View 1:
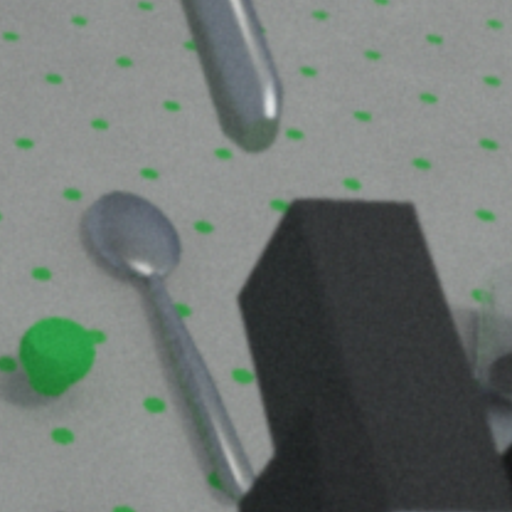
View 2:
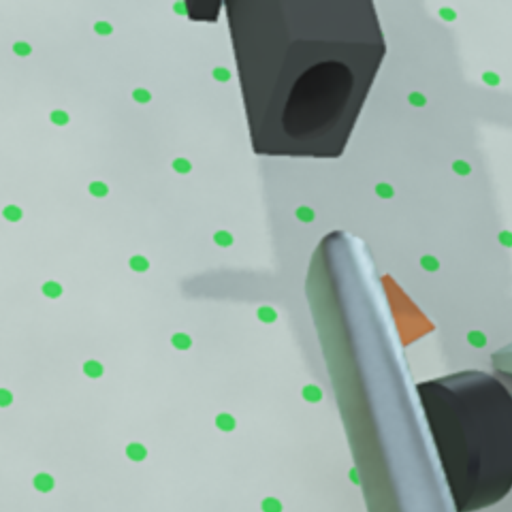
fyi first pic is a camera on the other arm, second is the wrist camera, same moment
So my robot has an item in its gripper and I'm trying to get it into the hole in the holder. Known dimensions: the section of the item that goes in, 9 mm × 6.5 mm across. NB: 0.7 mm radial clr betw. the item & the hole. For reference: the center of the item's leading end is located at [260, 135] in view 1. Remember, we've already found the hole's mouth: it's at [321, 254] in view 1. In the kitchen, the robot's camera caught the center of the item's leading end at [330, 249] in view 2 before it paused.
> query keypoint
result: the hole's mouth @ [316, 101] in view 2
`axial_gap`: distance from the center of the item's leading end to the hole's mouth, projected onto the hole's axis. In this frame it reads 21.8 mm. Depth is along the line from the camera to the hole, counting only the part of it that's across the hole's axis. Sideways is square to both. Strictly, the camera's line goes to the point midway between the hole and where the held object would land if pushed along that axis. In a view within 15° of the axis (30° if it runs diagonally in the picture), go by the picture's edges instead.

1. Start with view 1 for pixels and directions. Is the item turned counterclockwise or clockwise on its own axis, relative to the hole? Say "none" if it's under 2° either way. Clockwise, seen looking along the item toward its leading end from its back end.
Clockwise
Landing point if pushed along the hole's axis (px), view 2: [304, 135]
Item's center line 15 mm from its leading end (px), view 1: [229, 44]

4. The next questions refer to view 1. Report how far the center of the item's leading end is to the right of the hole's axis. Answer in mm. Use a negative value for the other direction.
-2.6
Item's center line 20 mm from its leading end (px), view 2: [366, 366]
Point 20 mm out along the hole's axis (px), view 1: [281, 114]

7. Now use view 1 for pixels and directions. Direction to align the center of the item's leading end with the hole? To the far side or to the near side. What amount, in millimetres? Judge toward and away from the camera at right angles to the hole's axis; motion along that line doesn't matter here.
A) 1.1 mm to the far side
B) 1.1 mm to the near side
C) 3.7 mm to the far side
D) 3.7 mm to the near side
D

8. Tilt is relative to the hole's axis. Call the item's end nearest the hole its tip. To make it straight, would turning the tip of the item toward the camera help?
Yes
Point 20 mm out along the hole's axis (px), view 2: [342, 206]

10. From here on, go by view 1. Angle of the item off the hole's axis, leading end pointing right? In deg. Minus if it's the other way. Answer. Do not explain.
2

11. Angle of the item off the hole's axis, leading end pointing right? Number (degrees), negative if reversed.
2
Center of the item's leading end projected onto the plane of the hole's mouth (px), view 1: [301, 284]
